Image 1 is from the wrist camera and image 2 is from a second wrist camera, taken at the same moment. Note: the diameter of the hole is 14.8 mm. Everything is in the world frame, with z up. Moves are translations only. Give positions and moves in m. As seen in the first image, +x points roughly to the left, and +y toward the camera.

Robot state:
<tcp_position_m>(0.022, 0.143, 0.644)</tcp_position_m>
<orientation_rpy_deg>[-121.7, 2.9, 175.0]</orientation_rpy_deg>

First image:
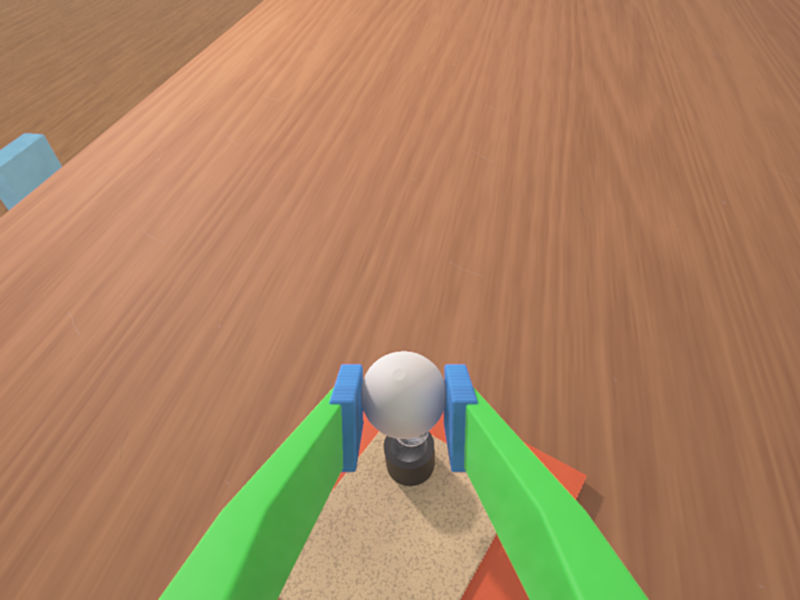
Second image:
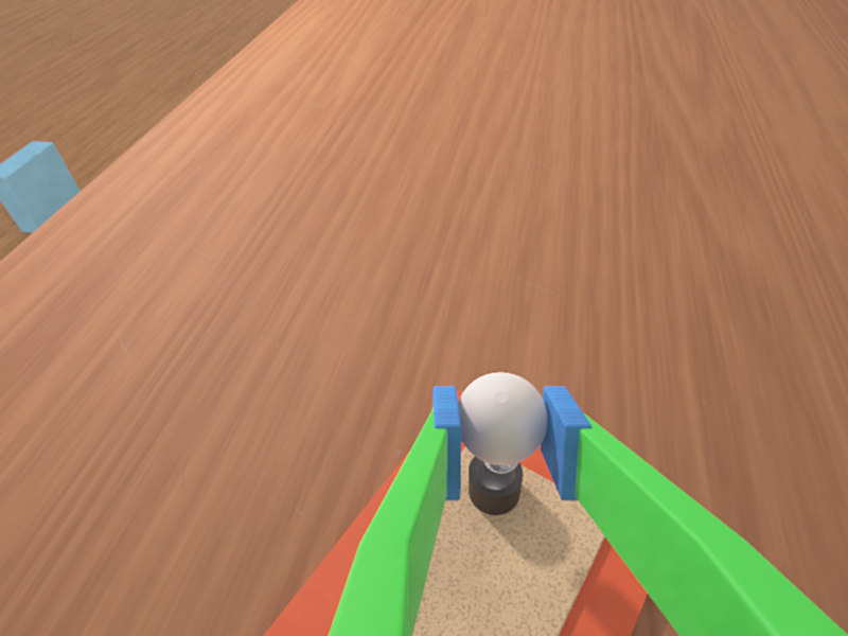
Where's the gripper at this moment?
(0.022, 0.143, 0.644)
